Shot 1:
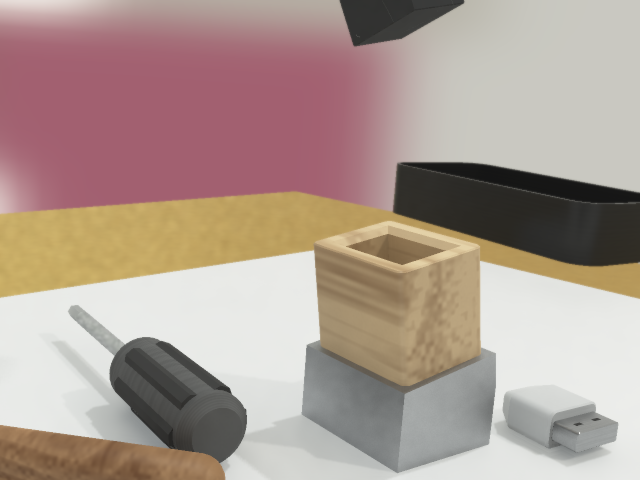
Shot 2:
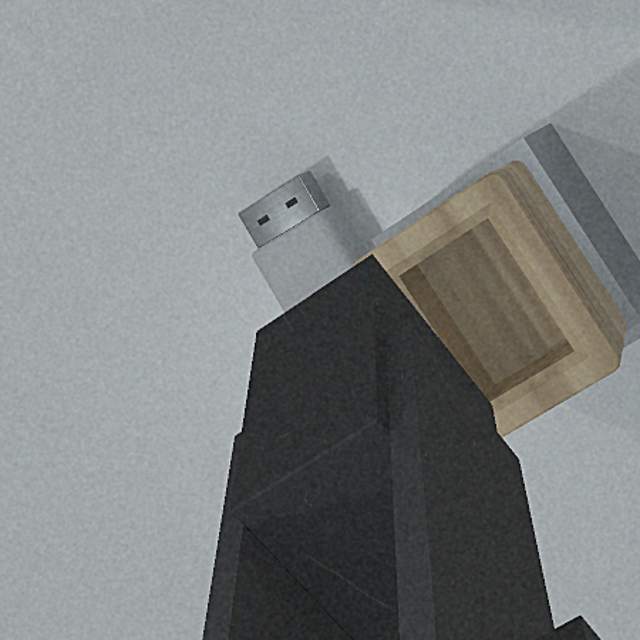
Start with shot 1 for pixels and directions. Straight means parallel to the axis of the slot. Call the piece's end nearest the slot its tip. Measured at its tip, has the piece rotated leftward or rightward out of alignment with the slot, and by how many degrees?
Rightward, 15°
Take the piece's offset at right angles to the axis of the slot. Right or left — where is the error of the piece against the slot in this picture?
Right
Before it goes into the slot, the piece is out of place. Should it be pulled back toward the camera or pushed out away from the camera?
Pushed out
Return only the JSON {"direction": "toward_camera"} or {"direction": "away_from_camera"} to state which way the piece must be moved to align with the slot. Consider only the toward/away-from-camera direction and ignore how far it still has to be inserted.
{"direction": "away_from_camera"}
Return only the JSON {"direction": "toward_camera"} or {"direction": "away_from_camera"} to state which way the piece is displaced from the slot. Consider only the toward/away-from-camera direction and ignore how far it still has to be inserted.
{"direction": "toward_camera"}
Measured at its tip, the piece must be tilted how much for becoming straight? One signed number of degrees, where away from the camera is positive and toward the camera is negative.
+15°
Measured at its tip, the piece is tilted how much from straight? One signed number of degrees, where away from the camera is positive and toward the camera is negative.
-15°
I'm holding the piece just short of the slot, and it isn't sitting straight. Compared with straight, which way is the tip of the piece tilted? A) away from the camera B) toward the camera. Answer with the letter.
B
